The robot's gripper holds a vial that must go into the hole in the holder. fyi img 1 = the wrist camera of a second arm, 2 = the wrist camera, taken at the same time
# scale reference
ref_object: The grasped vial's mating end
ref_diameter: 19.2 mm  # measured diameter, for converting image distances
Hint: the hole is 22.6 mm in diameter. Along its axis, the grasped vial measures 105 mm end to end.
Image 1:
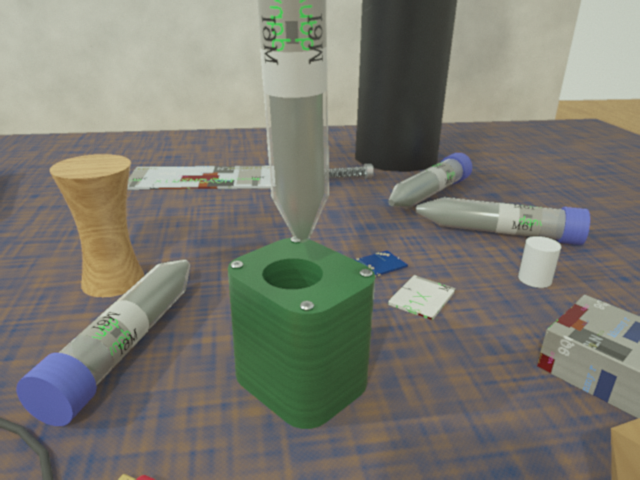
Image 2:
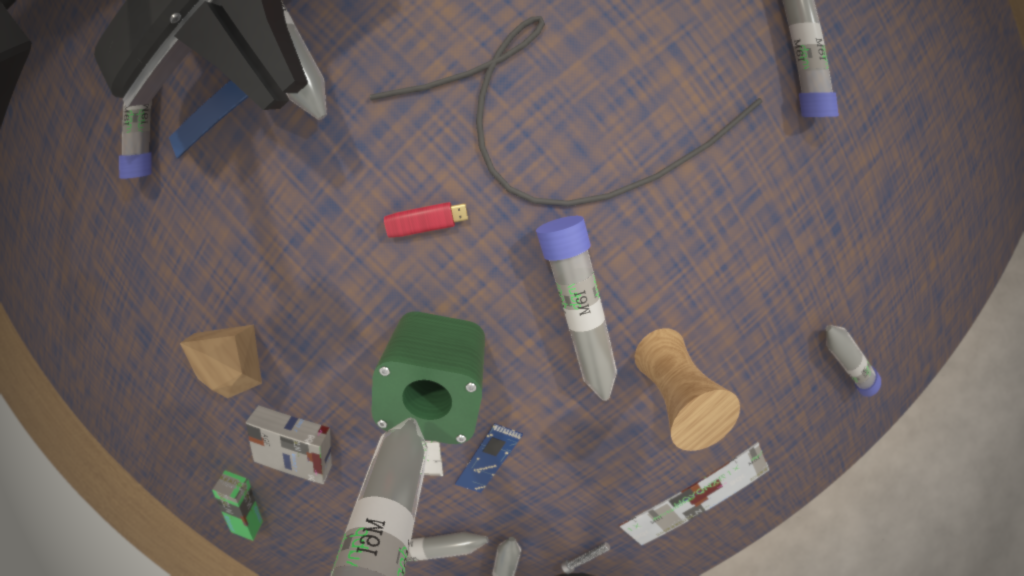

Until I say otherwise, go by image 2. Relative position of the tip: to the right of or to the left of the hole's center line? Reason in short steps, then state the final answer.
Tip at (411, 422), hole at (427, 400)
Gap along the axis ≈ 15.4 mm
Pushed straight in, it lands at (417, 400)
Its miss has a component of 9.2 px left
Scale that way ≈ 2.25 px/mm
Offset = 9.2 / 2.25 = 4.1 mm
So: left
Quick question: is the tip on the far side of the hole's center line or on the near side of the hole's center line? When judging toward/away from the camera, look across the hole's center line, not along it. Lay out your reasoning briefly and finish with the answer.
Image 2: tip at (411, 422), hole at (427, 400)
Image 1: tip at (302, 239), hole at (292, 273)
Let g be the gap along the axis, d the offset away from image 2's camera, and s the offset to the right in image 2
s ≈ -4.1 mm
In image 2 it looks 10.6 mm out along the axis: 0.62 g + 0.78 d + 0.01 s = 10.6
In image 1 it looks 3.5 mm across the axis (right is positive): 0.81 d - 0.59 s = 3.5
Solving: g = 15.5 mm, d = 1.3 mm
So: far side
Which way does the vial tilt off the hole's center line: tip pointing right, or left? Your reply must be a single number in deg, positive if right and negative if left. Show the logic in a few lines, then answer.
Tip at (411, 422)
50 mm back along its center line: (385, 512)
If it were straight, that would be at (386, 518)
The difference has a component of 2.7 px left
At about 3.16 px/mm, that's 2.7 / 3.16 = 0.9 mm
Its tail end leans asin(0.9 / 50) = 1° that way, so its tip points right
So: 1
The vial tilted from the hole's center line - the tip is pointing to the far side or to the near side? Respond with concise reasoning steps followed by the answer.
Tip at (411, 422)
50 mm back along its center line: (385, 512)
If it were straight, that would be at (386, 518)
The difference has a component of 5.2 px to the near side
At about 1.68 px/mm, that's 5.2 / 1.68 = 3.1 mm
Its tail end leans asin(3.1 / 50) = 4° that way, so its tip points to the far side
So: far side
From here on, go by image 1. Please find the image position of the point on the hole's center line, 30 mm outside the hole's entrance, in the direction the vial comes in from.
(291, 197)
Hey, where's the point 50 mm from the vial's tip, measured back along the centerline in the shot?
(296, 96)
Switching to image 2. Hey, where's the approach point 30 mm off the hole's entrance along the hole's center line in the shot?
(415, 446)
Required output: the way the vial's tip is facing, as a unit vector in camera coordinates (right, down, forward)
[-0.03, -0.30, 0.95]
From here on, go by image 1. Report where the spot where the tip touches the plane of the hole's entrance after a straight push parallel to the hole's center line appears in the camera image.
(302, 276)
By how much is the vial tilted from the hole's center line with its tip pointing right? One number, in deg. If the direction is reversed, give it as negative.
2
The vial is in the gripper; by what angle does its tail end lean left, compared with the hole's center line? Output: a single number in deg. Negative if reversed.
2
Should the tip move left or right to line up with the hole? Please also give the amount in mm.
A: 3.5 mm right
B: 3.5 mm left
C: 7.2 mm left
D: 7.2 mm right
B
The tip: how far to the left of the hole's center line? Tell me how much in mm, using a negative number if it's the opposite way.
-3.5
